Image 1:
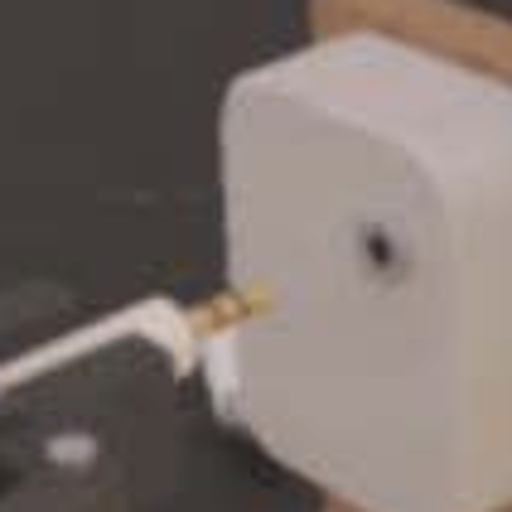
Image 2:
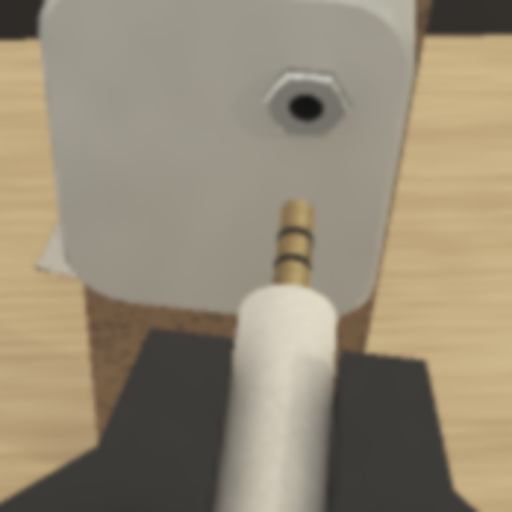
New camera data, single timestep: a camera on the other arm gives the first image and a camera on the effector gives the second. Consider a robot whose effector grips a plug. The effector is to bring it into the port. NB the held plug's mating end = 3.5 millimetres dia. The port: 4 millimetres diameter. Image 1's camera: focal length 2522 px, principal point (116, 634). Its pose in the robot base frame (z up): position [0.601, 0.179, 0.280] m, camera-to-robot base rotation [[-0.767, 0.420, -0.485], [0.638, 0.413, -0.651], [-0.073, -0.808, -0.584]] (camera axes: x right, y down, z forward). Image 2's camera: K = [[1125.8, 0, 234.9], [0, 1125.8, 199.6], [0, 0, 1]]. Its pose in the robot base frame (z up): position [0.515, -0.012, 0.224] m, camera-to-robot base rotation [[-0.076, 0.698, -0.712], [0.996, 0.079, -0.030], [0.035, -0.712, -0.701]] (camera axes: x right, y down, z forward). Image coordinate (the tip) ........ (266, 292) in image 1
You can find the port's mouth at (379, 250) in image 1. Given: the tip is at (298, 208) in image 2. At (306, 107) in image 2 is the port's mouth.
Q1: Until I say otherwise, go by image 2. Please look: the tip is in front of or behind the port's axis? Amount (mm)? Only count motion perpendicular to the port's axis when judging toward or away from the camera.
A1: 1.3 mm in front
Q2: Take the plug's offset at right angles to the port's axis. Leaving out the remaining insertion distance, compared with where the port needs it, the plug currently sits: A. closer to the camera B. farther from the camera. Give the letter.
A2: A
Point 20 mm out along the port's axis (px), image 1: (247, 310)
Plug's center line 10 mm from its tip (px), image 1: (197, 324)
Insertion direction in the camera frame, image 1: [0.79, -0.40, 0.46]
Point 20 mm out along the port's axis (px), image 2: (292, 236)
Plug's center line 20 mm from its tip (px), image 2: (282, 370)
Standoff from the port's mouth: 17.3 mm
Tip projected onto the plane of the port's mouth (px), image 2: (309, 98)
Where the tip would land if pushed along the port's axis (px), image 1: (381, 240)
